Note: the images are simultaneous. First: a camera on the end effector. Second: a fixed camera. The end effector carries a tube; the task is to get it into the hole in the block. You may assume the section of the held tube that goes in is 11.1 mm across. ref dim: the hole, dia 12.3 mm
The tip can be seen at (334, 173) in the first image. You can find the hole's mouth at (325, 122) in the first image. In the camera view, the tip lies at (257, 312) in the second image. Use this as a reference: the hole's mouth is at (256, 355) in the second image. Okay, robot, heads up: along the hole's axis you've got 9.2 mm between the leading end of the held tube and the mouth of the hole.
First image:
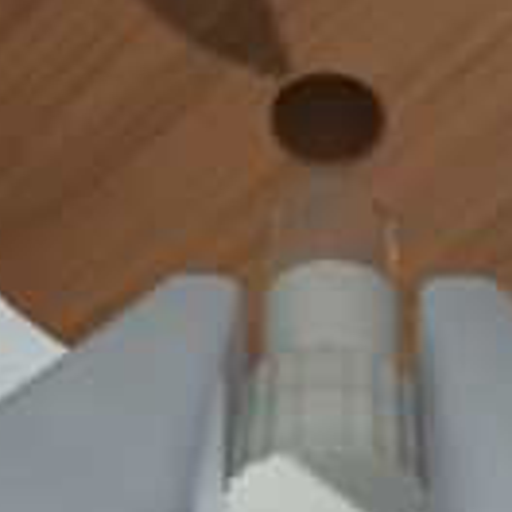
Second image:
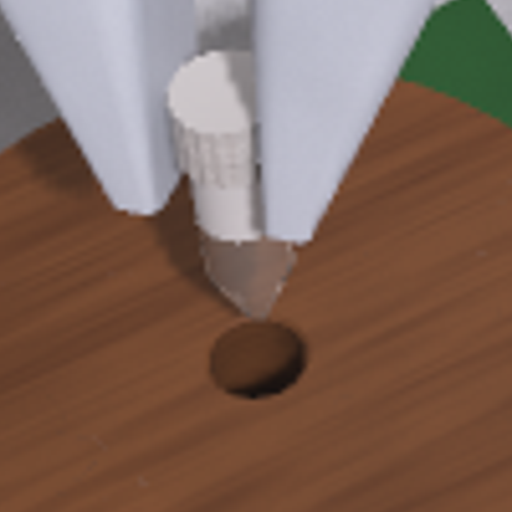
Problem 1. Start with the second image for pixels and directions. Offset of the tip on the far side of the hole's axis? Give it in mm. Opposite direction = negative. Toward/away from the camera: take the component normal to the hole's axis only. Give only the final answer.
-0.3

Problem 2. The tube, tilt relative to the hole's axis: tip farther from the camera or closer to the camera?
closer

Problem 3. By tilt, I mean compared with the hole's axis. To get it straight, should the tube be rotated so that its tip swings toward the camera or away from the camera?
Away from the camera
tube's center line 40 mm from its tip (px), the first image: (327, 492)
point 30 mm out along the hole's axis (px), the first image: (326, 319)
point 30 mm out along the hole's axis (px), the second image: (235, 208)
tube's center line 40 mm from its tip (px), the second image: (224, 99)
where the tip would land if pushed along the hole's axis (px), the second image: (263, 357)
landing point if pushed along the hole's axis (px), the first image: (333, 121)

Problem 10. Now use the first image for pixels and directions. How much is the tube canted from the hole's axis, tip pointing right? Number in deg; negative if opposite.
1.4
